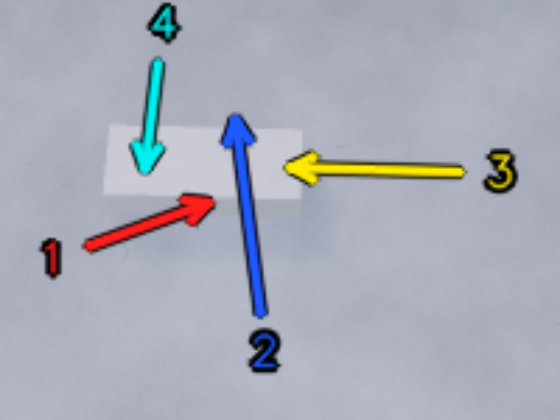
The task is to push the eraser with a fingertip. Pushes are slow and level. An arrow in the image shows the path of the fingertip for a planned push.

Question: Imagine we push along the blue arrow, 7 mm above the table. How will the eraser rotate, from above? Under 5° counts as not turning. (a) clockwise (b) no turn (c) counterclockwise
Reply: c
